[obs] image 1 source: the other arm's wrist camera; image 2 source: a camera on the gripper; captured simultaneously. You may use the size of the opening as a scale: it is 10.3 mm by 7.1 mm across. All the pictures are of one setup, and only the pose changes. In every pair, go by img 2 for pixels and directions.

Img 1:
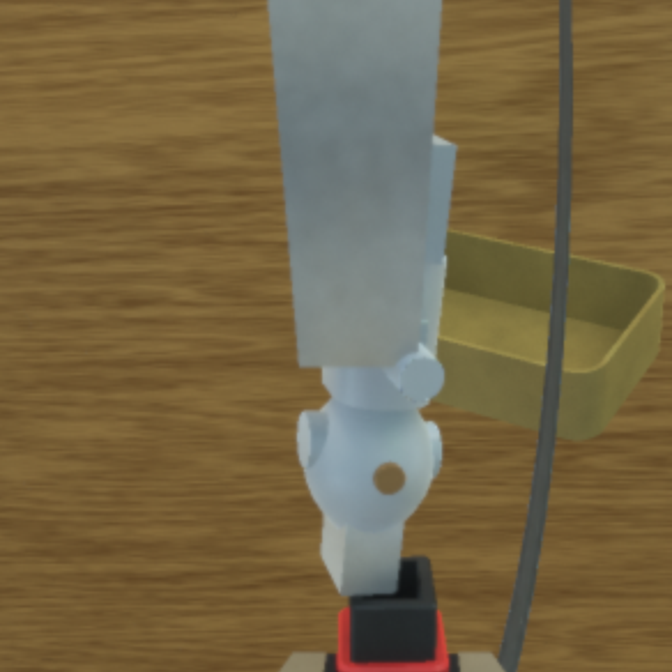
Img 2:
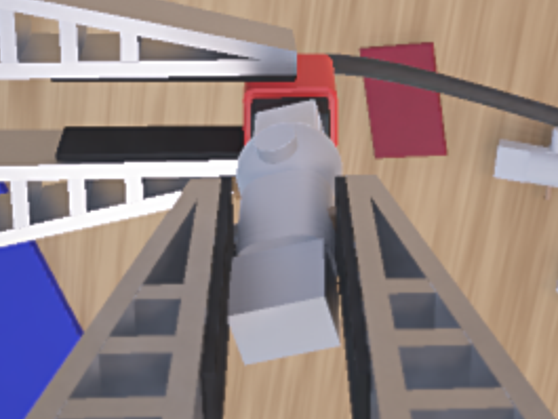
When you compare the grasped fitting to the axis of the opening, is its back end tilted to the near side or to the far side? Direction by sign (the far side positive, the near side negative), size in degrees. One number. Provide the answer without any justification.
+6
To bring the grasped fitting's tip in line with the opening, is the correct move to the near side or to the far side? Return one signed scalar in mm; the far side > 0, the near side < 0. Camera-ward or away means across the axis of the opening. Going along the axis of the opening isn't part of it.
+4.1
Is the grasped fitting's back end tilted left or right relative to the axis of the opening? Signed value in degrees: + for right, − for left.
-2
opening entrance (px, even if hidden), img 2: [291, 143]

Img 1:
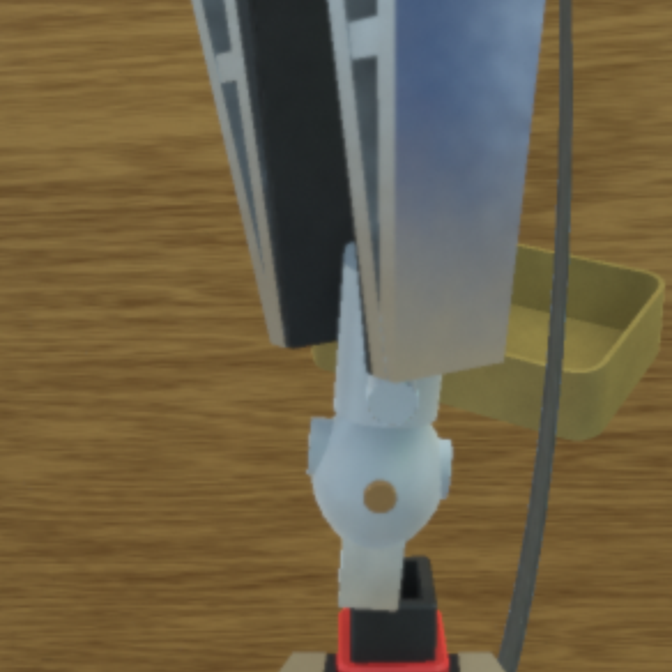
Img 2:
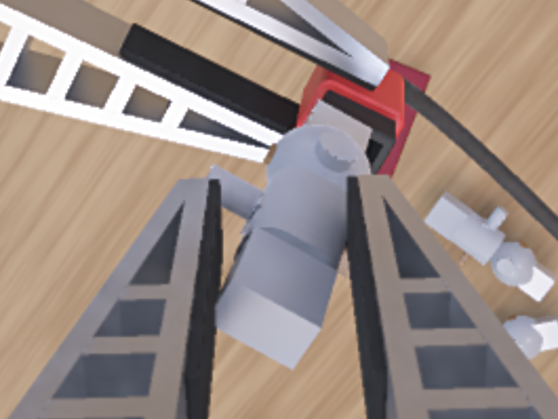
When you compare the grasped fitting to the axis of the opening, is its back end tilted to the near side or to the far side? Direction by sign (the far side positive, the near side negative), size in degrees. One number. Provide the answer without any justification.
+3
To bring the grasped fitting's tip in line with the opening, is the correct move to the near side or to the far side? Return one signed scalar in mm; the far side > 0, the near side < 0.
+4.0
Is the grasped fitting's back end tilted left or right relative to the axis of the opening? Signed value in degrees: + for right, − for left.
-7
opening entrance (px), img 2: [347, 148]

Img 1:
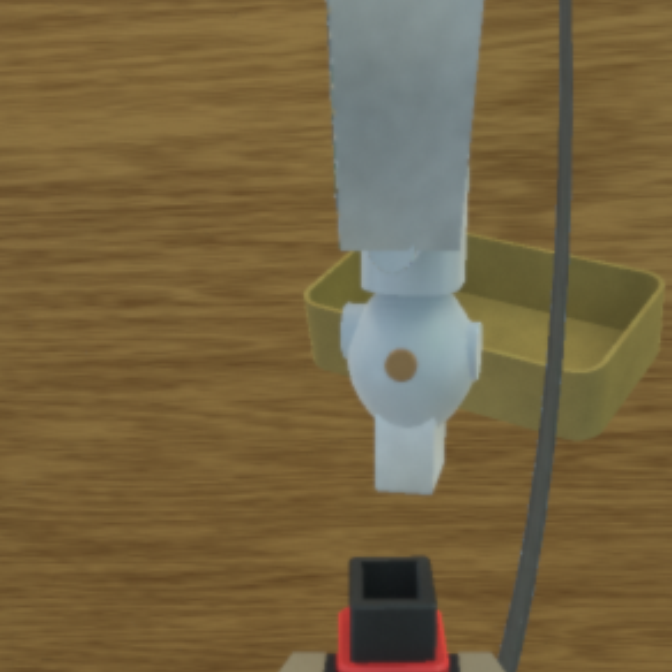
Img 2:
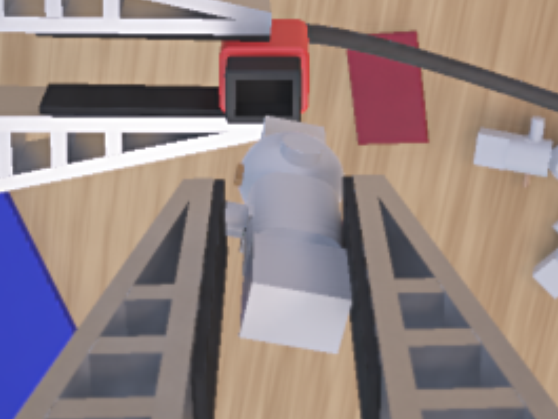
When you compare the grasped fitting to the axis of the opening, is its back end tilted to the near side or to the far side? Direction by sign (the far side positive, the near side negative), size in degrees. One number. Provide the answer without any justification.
0
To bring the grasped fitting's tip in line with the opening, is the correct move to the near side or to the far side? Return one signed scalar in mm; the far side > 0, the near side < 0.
-2.5
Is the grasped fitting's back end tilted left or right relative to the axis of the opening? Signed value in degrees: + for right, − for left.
0
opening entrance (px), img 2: [263, 98]

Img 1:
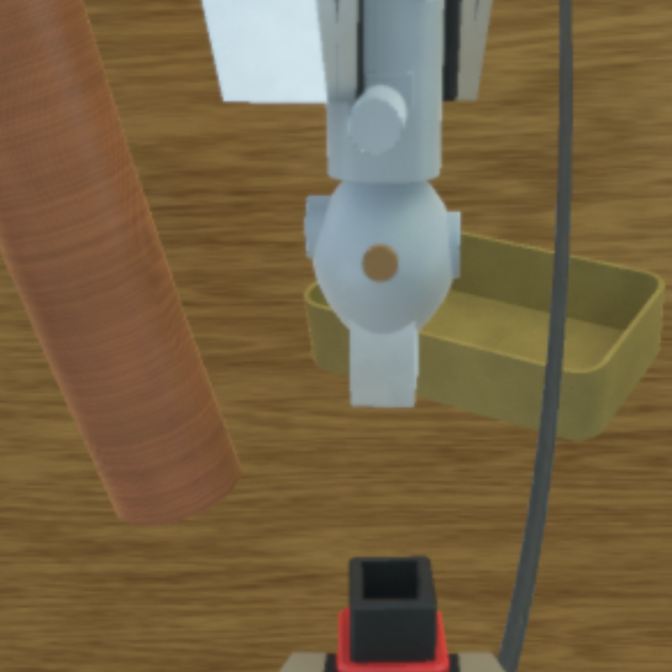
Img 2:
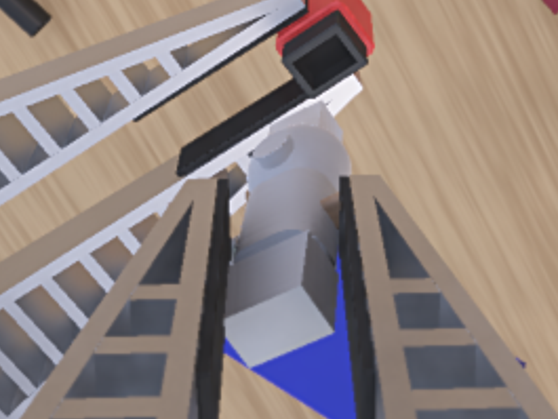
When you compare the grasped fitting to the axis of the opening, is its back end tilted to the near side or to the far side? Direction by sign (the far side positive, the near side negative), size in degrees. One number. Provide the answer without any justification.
+2
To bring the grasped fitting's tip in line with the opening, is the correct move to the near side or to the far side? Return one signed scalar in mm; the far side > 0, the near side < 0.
-1.2
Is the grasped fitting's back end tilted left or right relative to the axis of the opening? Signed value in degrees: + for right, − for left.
-3
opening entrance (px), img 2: [324, 62]
